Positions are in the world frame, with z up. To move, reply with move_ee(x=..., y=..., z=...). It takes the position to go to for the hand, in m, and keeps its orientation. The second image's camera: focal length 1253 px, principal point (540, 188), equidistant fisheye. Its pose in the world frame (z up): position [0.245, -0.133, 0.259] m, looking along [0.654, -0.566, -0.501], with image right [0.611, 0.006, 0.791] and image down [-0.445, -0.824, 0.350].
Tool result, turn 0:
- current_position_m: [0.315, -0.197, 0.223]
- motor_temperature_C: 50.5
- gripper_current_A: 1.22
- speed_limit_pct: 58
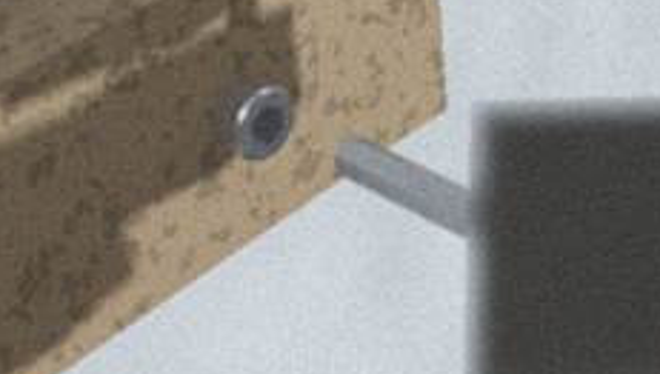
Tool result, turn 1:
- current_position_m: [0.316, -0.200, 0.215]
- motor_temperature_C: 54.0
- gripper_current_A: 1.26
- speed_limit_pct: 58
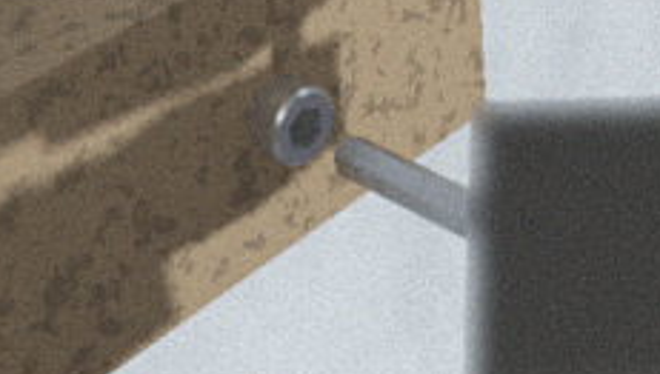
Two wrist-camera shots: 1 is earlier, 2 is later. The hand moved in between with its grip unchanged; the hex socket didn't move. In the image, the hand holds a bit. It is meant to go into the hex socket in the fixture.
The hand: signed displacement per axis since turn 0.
[0.001, -0.003, -0.008]
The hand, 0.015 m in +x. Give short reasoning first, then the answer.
Now at [0.316, -0.200, 0.215]
Move by [0.015, 0.000, 0.000]
x: 0.316 + 0.015 = 0.331
y: -0.200 + 0.000 = -0.200
z: 0.215 + 0.000 = 0.215
Answer: move_ee(x=0.331, y=-0.200, z=0.215)
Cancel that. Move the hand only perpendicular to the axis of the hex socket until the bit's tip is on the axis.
move_ee(x=0.317, y=-0.200, z=0.215)
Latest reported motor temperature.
54.0 C
